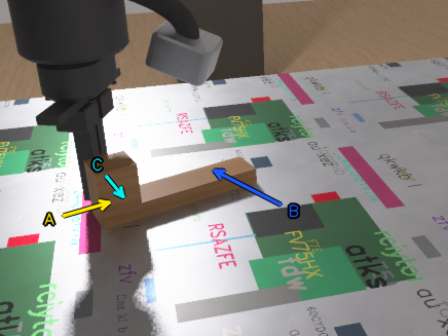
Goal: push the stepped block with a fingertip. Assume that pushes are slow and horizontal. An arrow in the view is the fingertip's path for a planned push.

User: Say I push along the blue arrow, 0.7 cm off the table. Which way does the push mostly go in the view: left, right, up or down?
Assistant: left

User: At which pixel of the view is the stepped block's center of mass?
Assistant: [154, 187]

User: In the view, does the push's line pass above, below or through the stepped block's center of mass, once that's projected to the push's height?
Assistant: Above it

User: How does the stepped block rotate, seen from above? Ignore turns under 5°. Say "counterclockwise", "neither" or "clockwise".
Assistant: counterclockwise
